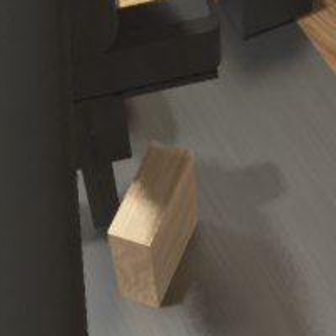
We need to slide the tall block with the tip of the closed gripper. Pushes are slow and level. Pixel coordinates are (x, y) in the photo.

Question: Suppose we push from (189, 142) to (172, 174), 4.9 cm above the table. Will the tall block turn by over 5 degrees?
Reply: No.
